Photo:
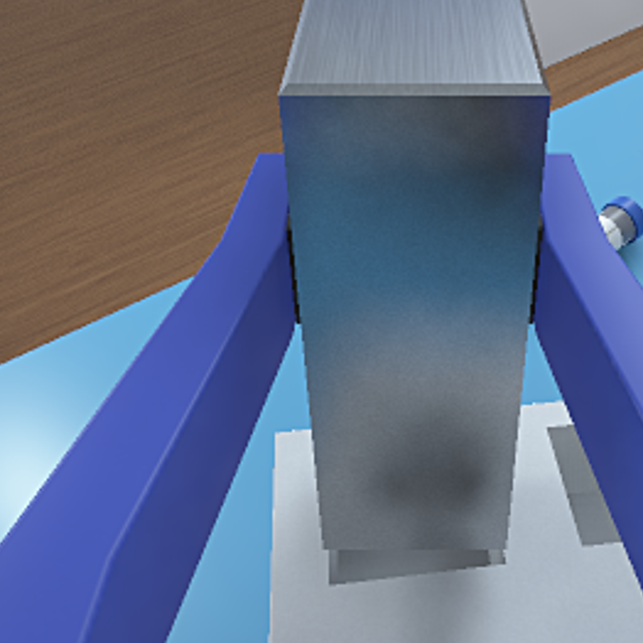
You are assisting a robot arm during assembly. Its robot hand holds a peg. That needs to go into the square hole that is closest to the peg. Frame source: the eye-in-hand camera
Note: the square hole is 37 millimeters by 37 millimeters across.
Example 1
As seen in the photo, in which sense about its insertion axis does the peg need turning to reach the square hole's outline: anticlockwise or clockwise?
anticlockwise
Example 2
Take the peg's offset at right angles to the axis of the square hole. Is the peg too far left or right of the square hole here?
right
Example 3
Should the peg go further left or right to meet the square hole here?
left
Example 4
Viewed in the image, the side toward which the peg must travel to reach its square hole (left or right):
Left
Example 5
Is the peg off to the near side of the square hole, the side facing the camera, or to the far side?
near
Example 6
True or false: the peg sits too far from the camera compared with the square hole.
False
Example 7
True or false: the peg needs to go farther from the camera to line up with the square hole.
True
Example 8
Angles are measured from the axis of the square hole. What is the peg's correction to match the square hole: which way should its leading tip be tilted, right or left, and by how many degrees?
Right, 3 degrees
